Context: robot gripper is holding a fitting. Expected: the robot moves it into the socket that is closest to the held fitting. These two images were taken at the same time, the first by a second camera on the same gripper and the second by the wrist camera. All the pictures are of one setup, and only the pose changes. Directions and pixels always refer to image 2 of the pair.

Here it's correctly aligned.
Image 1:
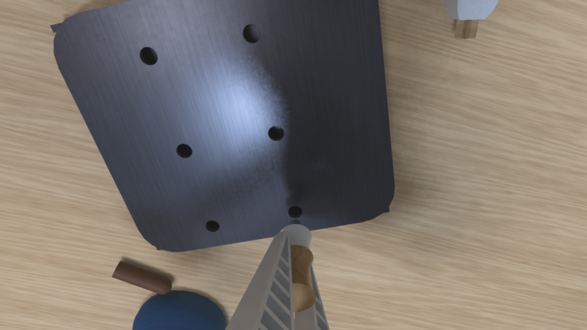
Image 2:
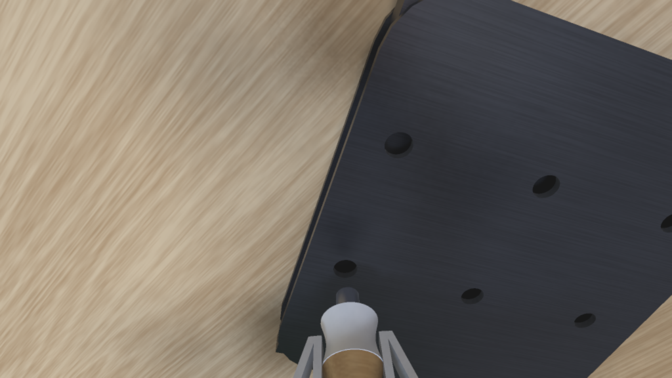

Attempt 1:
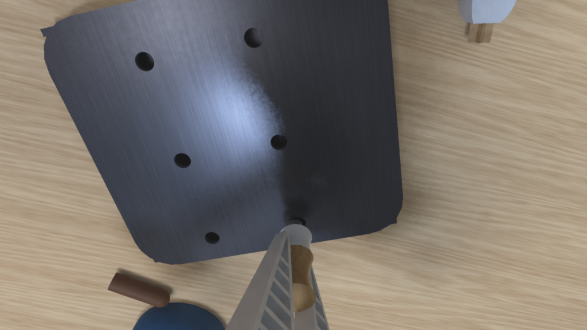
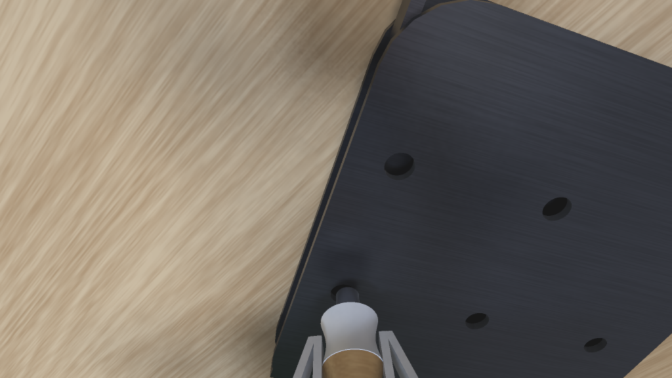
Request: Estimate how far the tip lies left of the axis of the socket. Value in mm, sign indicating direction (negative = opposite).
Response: -1.3
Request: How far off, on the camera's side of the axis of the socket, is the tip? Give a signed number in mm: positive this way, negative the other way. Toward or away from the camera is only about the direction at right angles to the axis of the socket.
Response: 1.2

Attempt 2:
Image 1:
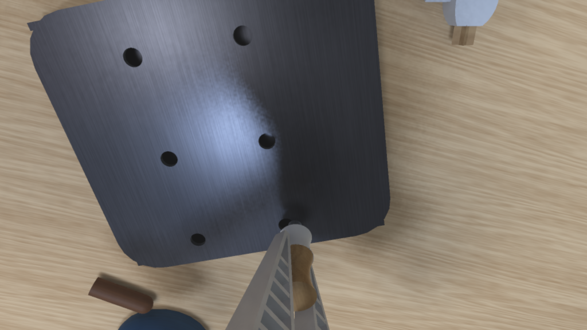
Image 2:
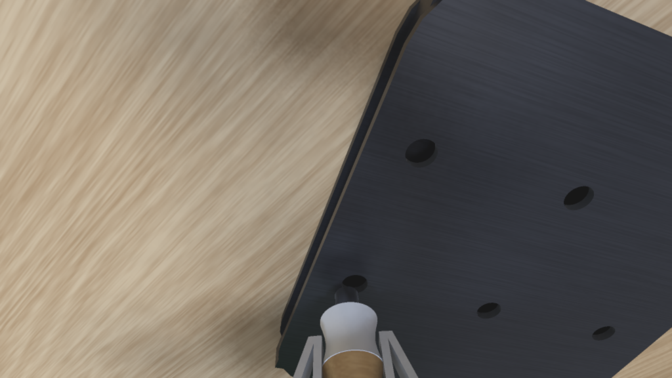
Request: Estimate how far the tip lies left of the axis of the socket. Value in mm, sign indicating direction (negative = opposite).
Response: 2.7
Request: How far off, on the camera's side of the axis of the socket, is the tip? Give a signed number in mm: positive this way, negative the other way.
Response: -3.5

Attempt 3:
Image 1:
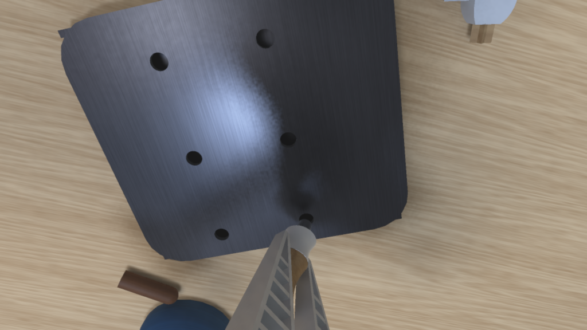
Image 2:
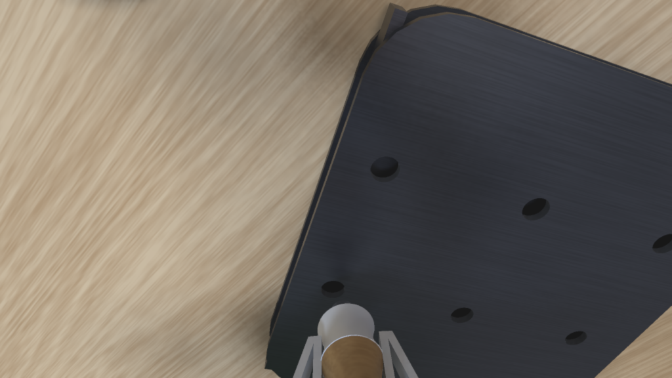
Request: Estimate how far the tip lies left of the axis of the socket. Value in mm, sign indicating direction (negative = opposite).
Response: -2.6
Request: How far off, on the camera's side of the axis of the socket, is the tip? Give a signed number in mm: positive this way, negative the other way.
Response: -0.7
